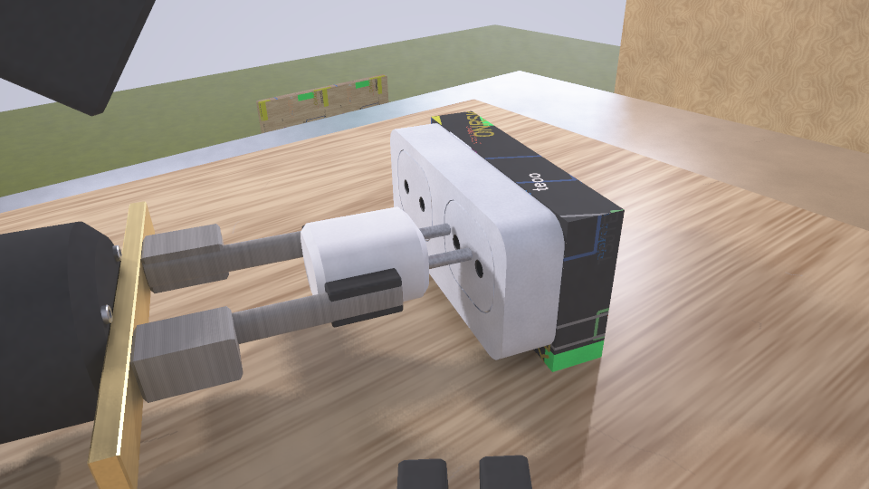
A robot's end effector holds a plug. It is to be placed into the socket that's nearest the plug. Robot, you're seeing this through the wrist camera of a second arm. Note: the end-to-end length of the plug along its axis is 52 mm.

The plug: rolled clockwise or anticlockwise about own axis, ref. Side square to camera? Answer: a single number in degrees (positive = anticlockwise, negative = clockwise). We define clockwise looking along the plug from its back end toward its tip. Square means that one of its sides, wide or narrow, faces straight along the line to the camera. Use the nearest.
-32
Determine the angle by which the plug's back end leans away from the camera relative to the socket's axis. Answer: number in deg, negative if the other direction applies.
1
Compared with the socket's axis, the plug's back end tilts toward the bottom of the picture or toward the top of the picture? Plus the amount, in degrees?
0 deg
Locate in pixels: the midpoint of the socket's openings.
[467, 255]
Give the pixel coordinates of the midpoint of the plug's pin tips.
[459, 240]
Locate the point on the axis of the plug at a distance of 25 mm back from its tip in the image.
[390, 254]
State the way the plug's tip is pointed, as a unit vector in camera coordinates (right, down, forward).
[0.94, -0.19, 0.30]
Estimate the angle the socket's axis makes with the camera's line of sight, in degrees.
69
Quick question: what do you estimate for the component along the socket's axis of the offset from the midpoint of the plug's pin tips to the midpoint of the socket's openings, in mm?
1.6
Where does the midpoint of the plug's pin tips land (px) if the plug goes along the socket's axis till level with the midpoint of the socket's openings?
[463, 239]
